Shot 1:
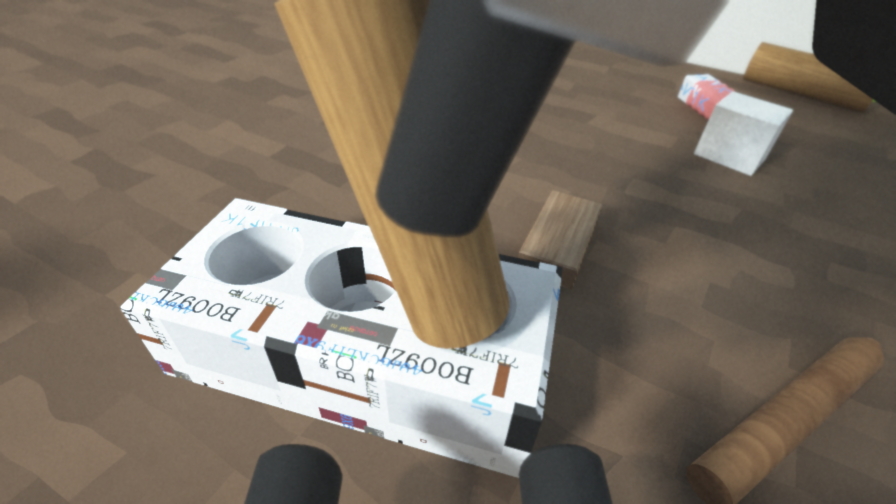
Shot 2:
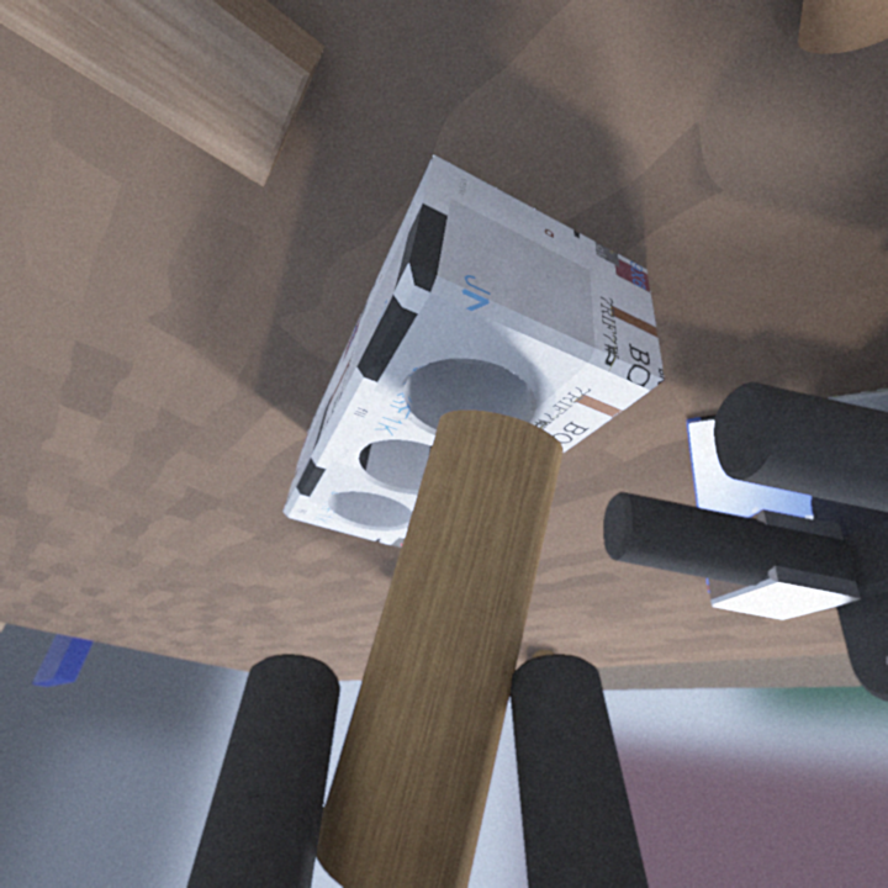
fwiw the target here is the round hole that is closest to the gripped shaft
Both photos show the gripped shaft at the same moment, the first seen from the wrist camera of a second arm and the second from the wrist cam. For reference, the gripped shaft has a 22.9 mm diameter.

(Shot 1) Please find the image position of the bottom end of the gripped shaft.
(459, 309)
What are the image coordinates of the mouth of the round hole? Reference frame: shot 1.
(464, 299)
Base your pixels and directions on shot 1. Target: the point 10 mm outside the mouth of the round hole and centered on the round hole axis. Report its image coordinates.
(467, 270)
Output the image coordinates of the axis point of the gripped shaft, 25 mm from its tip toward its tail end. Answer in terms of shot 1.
(428, 217)
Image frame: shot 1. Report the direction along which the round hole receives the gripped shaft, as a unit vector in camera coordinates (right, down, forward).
[-0.03, 0.74, 0.68]
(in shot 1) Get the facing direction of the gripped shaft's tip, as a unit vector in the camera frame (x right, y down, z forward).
[0.25, 0.79, 0.56]
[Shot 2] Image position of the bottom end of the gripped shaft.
(499, 437)
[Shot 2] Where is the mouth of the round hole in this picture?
(466, 405)
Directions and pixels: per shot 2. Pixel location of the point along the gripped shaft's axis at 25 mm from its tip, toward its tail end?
(464, 574)
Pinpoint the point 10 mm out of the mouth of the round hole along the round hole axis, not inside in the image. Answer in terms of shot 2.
(461, 451)
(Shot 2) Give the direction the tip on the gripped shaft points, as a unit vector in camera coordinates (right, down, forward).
[0.27, -0.92, 0.28]
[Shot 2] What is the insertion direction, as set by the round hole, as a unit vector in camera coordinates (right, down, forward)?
[0.11, -0.84, 0.53]
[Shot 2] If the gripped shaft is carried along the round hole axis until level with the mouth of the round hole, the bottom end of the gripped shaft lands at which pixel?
(501, 417)
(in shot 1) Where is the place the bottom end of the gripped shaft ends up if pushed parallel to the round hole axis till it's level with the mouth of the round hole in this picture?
(458, 322)
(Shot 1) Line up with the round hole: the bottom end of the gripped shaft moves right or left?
right
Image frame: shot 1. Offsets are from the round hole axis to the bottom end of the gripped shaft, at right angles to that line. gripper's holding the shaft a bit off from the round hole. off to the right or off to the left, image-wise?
to the left
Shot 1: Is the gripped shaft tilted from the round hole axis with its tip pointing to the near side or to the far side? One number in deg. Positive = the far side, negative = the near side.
-6
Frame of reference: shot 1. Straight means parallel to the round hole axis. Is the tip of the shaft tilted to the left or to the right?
The tip is tilted to the right.
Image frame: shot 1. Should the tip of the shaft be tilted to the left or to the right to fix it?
The tip should be tilted to the left.
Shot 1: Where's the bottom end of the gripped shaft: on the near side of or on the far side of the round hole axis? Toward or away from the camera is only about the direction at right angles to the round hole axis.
near side
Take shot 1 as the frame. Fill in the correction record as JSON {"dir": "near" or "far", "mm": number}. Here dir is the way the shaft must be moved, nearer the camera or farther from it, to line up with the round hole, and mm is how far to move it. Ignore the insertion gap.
{"dir": "far", "mm": 7.1}
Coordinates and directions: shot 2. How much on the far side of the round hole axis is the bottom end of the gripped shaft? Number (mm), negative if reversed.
3.0
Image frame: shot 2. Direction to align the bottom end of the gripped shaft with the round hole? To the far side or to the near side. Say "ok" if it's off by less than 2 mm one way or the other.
near side
